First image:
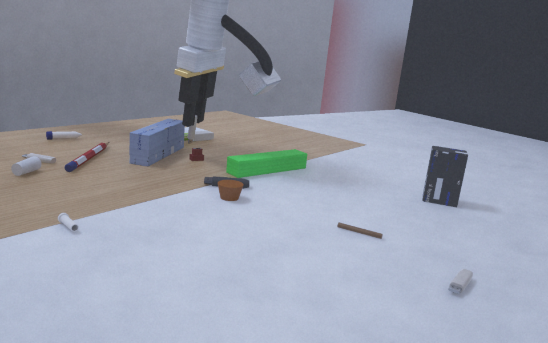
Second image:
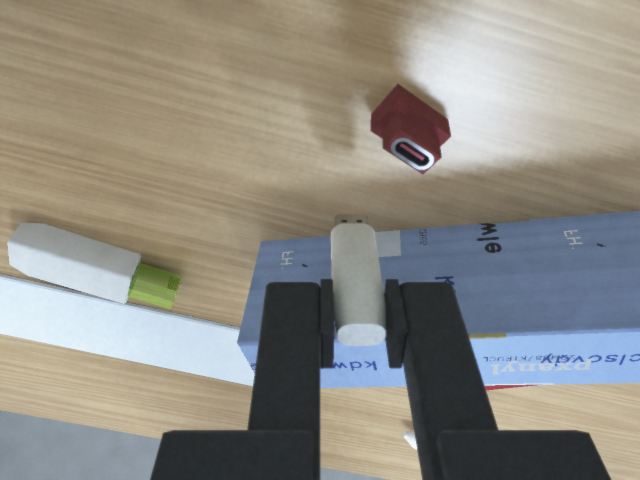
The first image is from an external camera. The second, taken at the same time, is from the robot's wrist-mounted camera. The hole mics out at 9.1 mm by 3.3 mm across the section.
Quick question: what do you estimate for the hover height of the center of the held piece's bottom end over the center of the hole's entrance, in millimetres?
1.5

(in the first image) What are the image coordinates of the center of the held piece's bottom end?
(190, 143)

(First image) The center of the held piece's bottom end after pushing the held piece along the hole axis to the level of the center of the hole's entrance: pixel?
(190, 144)

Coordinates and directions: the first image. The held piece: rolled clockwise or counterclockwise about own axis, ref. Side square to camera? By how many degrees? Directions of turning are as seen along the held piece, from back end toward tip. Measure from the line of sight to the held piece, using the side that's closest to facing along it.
Hard to tell from this view: somewhere between 52° clockwise and 21° counterclockwise. I'd look again from closer, or from another side.

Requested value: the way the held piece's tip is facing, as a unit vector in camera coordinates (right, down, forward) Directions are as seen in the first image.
[-0.20, 0.90, 0.40]

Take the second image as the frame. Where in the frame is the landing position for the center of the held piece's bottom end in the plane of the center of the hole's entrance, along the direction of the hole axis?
(351, 213)

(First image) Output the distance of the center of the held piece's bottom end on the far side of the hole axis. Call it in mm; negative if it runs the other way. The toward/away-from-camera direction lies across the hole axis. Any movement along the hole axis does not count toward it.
20.8

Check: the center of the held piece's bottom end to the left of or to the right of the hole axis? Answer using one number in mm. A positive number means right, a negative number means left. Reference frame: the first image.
-9.5

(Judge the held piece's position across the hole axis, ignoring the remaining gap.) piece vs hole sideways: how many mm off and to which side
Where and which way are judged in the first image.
9.5 mm, left

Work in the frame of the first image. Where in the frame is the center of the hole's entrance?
(197, 148)

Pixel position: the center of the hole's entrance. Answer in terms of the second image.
(412, 154)

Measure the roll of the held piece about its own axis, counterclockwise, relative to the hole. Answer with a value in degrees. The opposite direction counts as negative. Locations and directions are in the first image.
34

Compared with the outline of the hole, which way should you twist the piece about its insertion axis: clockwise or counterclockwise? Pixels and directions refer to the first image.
Twist it clockwise.

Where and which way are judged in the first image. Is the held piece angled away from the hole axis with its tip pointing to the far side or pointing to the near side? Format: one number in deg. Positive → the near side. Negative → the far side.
-9

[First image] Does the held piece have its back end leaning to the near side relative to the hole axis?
yes

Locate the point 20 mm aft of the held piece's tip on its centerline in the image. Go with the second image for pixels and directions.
(355, 270)

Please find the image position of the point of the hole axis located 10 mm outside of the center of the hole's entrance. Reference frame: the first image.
(197, 140)

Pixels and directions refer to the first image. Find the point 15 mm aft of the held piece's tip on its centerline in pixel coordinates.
(191, 132)

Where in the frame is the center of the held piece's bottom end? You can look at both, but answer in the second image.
(351, 217)

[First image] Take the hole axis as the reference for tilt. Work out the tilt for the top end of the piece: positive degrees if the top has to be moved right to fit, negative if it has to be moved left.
-4°

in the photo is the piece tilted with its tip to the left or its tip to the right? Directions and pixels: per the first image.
left

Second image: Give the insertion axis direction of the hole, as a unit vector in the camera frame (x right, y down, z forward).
[0.09, -0.72, 0.69]

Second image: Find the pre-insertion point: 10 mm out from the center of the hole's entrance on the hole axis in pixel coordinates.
(414, 182)
